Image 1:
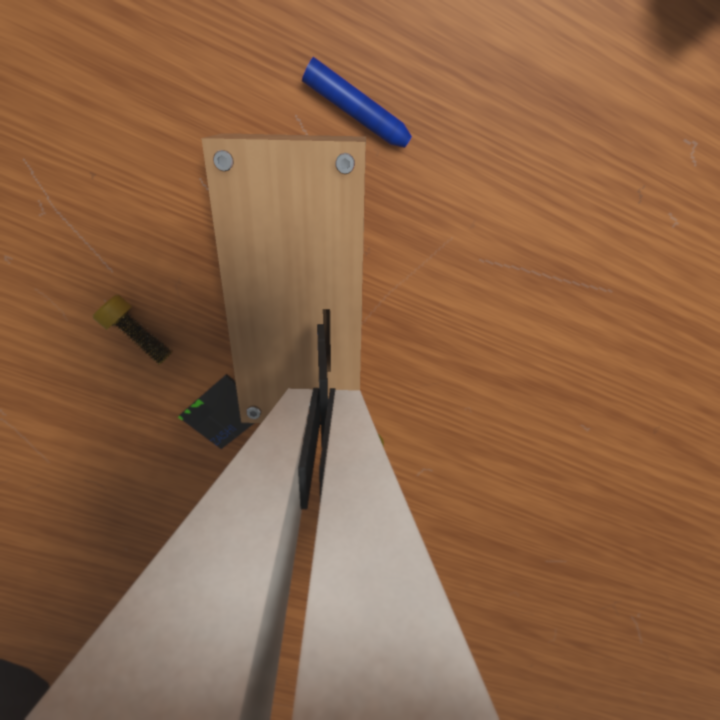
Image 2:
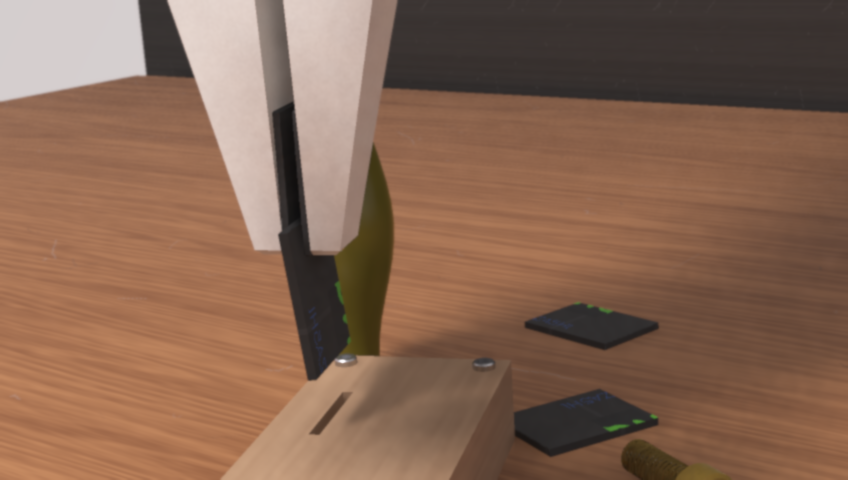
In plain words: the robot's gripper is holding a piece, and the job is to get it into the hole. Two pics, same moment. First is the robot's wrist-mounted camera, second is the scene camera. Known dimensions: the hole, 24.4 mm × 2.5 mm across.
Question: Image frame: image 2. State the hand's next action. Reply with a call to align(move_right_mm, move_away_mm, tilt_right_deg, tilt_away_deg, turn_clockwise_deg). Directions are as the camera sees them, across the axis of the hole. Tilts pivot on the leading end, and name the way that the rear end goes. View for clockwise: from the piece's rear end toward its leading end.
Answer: align(-0.6, 0.8, 6, -2, 0)
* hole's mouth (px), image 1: (327, 341)
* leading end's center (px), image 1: (321, 358)
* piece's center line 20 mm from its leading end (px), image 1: (323, 393)
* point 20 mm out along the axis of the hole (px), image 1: (321, 372)
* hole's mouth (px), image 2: (331, 412)
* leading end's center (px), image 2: (330, 361)
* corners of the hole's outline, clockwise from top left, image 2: (342, 391), (353, 392), (319, 434), (308, 434)
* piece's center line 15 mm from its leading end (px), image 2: (317, 295)
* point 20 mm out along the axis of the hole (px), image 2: (324, 325)
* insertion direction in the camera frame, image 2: [0.06, 0.97, 0.25]
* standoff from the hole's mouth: 12.2 mm
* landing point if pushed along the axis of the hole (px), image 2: (334, 413)
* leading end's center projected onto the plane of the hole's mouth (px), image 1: (324, 340)
